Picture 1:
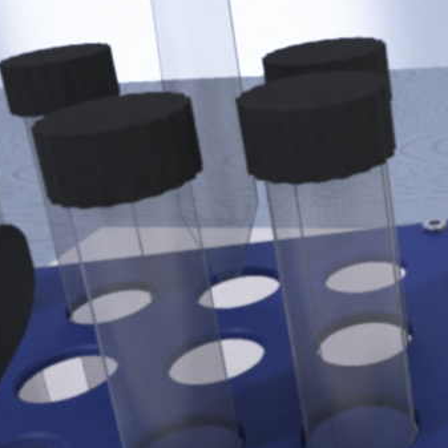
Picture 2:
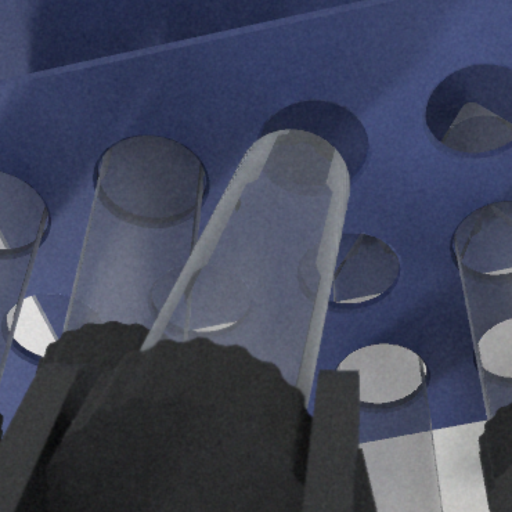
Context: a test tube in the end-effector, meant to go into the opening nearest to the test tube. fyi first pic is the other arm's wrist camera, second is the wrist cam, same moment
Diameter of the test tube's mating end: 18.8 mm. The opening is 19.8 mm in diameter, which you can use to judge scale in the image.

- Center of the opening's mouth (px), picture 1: [238, 286]
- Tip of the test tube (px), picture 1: [229, 279]
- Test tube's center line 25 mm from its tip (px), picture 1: [215, 175]
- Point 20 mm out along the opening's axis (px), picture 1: [224, 208]
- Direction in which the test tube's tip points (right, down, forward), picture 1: [0.15, 0.99, -0.05]
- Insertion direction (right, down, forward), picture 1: [0.10, 0.96, 0.27]
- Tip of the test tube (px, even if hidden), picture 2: [303, 155]
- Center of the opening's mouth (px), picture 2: [314, 149]
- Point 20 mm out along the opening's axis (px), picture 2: [316, 216]
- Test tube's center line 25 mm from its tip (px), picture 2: [287, 200]
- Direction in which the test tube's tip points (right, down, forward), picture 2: [0.05, -0.34, 0.94]
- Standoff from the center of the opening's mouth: 2 mm
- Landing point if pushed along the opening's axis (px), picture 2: [303, 149]
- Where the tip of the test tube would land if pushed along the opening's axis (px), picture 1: [230, 286]
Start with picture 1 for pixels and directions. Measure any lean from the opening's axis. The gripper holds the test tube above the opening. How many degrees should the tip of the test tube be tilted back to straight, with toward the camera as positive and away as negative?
-19°
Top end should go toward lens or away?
toward
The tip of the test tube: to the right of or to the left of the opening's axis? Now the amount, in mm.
2 mm left
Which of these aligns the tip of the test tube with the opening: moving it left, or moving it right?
Right
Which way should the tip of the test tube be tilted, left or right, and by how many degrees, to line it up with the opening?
Right, 2 degrees
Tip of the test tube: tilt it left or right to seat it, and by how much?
Right by 2°
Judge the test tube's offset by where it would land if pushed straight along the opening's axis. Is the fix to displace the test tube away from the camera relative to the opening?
No
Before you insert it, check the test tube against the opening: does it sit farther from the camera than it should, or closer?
Farther
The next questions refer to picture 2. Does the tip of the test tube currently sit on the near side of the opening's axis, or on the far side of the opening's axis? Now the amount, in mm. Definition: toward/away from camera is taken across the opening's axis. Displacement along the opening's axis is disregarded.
0 mm
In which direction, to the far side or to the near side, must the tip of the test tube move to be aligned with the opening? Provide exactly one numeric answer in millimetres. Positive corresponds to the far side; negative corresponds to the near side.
0
